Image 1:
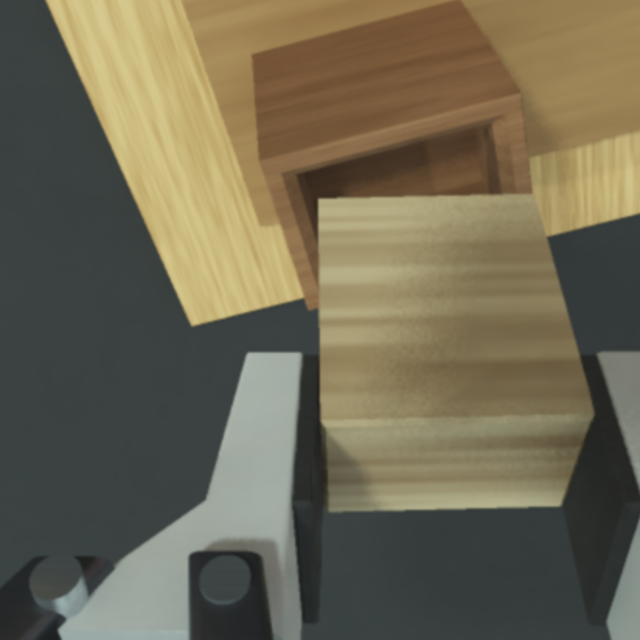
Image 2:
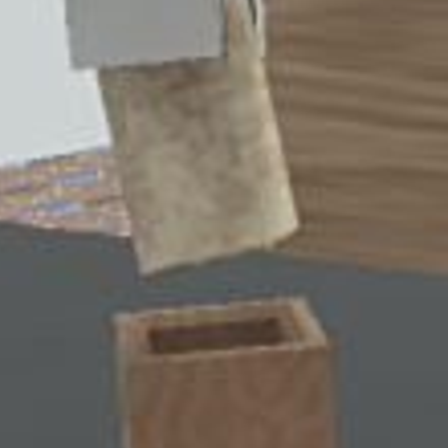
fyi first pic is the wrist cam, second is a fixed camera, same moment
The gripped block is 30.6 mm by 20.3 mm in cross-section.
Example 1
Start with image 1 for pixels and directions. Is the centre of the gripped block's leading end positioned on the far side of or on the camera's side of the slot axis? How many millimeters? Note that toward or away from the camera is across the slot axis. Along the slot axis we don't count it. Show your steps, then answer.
Image 1: leading end at (421, 244), slot at (407, 210)
Image 2: leading end at (221, 252), slot at (217, 328)
Let g be the gap along the axis, d the offset away from image 1's camera, and s the offset to the right in image 1
s ≈ 0.4 mm
In image 1 it looks 5.5 mm out along the axis: 0.56 g + 0.83 d = 5.5
In image 2 it looks 11.6 mm out along the axis: 0.98 g - 0.02 d - 0.18 s = 11.6
Solving: g = 11.9 mm, d = -1.4 mm
So: camera's side, 1.4 mm
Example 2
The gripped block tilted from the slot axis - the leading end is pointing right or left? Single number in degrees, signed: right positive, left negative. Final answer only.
8
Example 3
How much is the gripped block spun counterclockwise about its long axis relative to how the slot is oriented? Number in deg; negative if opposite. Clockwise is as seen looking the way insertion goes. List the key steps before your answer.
Across its leading end, its midline runs from (323, 247) to (519, 242)
Matched to the slot, that would run from (326, 261) to (520, 227)
So it's rolled about 12° clockwise
So: -12
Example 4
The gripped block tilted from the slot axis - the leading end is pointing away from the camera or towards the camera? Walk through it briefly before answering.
If it were straight, the gripped block would be seen about 37° from end-on
It's seen about 45° from end-on
Its tail end leans 45 - 37 = 8° away from the camera, so its leading end points towards the camera
So: towards
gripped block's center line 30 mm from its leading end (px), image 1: (443, 412)
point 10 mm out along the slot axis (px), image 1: (419, 245)
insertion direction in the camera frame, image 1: [-0.10, -0.58, 0.81]
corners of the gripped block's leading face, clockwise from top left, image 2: (146, 275), (177, 258), (294, 230), (268, 247)
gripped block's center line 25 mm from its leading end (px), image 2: (185, 92)
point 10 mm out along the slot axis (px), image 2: (213, 264)
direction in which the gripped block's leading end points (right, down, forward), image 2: [0.24, 0.95, 0.20]
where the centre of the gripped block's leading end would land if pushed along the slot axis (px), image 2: (226, 328)
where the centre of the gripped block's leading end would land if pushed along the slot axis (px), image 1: (408, 203)
